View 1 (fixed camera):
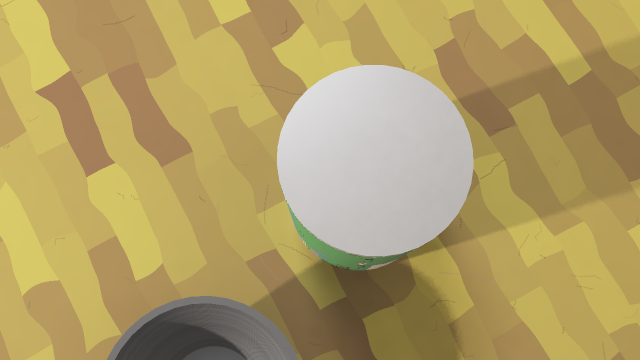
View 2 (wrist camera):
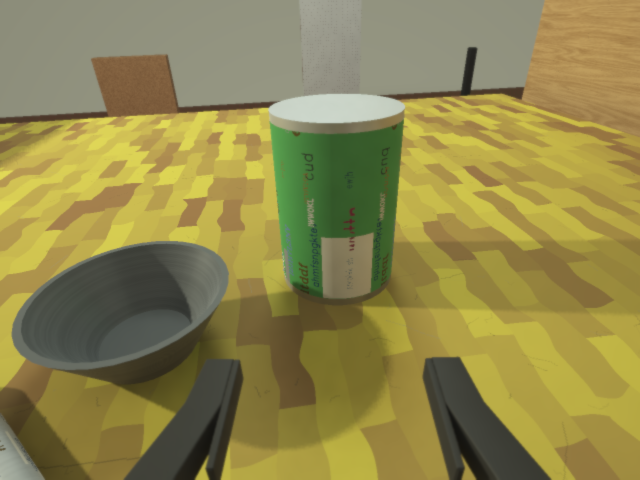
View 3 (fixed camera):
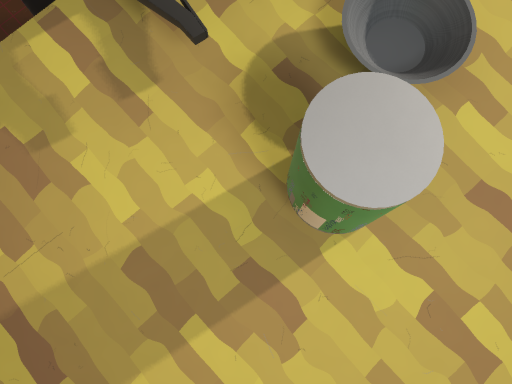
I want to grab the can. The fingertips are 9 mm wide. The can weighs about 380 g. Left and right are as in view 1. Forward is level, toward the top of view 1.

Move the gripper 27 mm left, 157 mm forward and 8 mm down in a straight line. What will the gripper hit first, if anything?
The can
